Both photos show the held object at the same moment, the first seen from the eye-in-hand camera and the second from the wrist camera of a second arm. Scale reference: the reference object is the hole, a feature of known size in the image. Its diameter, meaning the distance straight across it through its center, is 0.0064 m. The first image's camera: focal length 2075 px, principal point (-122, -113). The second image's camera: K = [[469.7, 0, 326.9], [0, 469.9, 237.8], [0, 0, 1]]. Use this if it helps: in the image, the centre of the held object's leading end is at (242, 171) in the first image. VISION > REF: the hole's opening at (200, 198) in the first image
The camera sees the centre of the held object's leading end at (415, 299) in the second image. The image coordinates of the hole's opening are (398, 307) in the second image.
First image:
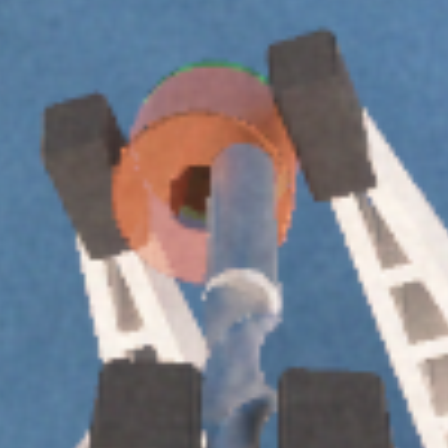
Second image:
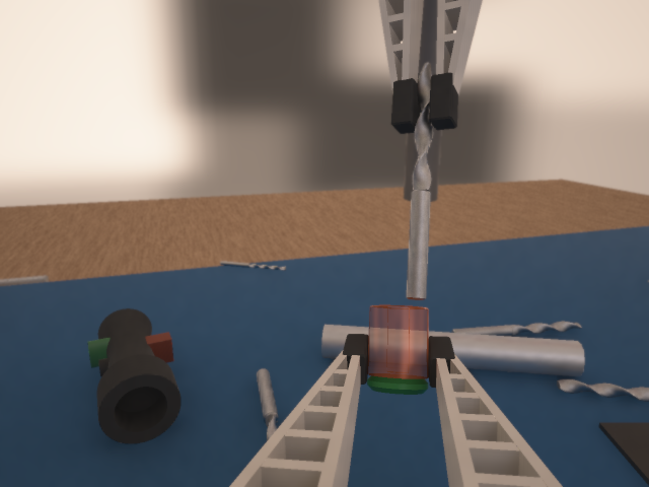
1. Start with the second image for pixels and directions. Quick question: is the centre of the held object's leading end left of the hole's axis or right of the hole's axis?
Right
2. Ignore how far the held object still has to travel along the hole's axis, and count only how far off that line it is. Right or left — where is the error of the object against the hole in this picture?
Right
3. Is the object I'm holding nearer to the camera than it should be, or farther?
It's farther than it should be.
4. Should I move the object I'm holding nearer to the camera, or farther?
I should move it nearer.
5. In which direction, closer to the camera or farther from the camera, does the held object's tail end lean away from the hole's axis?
Closer
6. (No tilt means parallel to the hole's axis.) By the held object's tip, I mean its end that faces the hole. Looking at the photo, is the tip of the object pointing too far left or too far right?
It's pointing too far left.
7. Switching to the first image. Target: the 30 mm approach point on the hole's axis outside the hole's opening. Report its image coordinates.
(173, 300)
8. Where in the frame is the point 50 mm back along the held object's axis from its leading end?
(240, 393)
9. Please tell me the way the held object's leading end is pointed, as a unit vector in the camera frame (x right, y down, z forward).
[0.17, -0.19, 0.97]
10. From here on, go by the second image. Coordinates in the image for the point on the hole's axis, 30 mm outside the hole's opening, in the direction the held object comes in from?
(400, 210)
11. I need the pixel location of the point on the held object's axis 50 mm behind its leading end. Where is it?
(423, 141)
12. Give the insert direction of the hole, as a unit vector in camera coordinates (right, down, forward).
[-0.05, 0.98, -0.20]
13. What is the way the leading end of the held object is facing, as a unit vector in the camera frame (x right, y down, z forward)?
[-0.07, 0.99, -0.14]
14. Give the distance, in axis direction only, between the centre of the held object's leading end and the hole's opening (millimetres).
2.6 mm
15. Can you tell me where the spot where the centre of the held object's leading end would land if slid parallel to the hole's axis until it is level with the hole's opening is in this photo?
(415, 308)
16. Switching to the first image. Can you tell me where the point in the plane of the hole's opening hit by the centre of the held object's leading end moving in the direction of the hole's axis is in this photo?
(244, 164)
